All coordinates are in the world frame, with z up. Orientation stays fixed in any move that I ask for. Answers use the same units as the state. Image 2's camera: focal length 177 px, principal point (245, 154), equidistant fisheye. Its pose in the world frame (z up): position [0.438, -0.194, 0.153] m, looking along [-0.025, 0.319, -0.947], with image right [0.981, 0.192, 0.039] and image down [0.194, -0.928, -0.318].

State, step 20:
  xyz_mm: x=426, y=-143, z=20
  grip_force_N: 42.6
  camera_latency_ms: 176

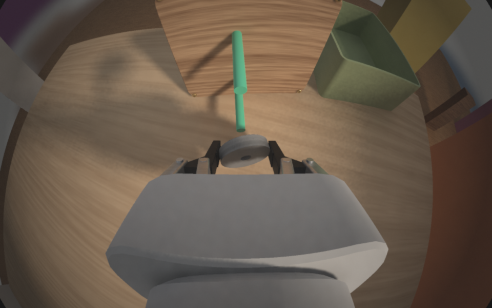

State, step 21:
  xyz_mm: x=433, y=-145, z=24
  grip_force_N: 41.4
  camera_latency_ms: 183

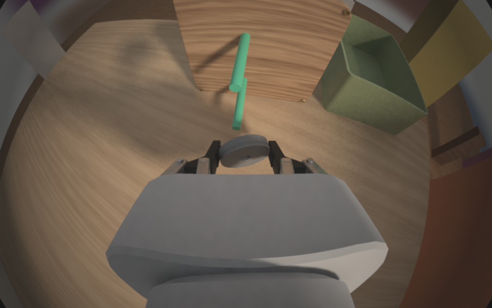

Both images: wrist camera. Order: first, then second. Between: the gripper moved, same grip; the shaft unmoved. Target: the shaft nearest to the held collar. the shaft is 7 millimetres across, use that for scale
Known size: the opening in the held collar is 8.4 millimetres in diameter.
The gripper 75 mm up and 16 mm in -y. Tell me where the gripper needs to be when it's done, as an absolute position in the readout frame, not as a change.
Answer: x=433, y=-161, z=99
